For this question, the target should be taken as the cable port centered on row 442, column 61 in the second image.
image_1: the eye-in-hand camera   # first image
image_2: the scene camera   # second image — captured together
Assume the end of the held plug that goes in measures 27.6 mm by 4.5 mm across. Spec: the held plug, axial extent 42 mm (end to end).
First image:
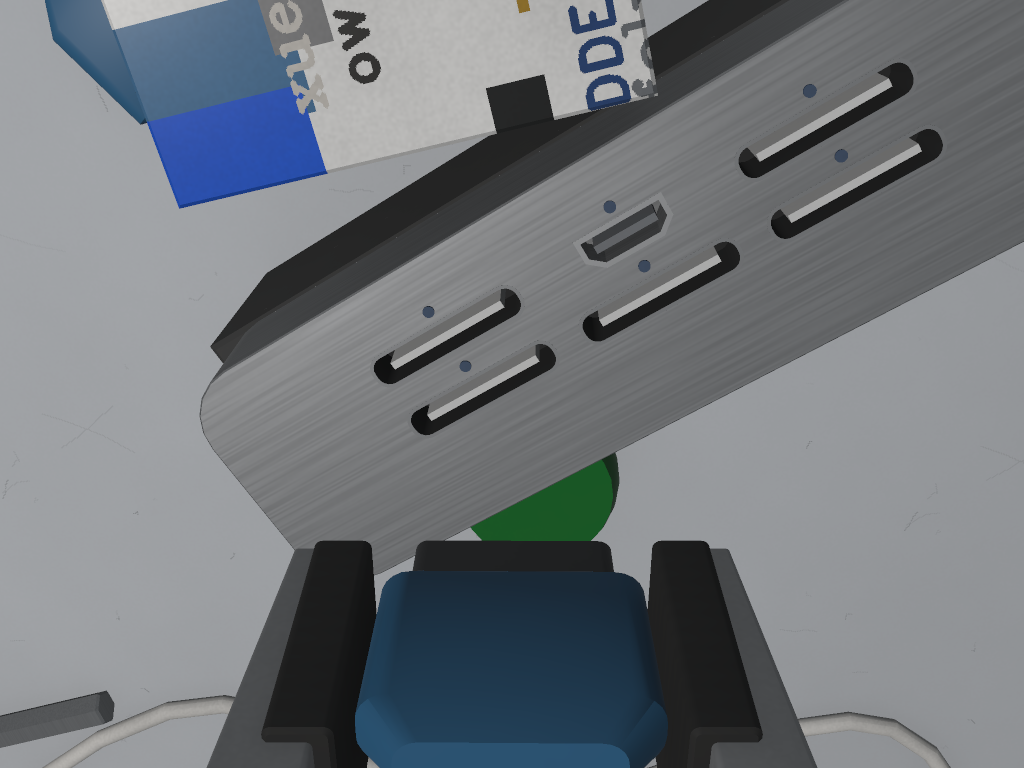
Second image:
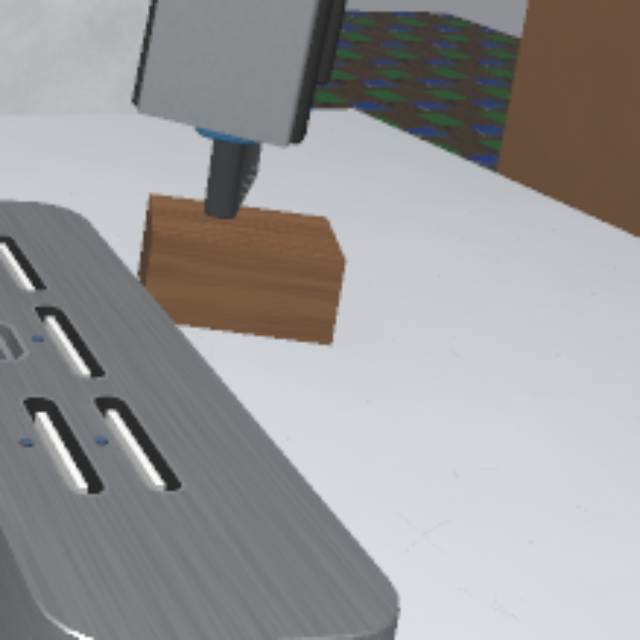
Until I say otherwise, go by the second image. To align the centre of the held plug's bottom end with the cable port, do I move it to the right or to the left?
left

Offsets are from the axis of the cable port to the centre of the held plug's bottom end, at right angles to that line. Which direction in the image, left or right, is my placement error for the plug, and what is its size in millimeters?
Right, 19.2 mm

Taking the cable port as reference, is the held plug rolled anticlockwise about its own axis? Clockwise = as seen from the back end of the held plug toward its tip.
no

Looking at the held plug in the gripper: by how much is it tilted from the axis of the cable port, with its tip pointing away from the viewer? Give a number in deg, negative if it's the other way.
-1

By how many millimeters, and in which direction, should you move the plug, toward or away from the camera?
9.6 mm toward the camera

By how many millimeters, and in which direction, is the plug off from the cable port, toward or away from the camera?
9.6 mm away from the camera
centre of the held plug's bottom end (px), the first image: (513, 553)
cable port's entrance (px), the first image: (446, 337)
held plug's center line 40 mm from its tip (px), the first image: (510, 757)
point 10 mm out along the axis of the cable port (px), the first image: (441, 360)
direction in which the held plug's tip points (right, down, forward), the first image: [0.01, -0.39, 0.92]
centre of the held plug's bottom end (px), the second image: (231, 192)
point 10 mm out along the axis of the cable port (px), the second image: (70, 378)
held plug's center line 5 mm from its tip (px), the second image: (236, 160)
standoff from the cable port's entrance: 38.4 mm
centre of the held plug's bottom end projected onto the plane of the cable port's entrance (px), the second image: (194, 435)
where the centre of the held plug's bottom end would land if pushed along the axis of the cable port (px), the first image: (519, 431)

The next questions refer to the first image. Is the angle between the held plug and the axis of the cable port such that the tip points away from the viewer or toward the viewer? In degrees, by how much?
away, 1°

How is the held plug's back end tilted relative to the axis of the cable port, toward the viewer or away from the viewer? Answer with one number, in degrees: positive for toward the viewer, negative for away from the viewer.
1
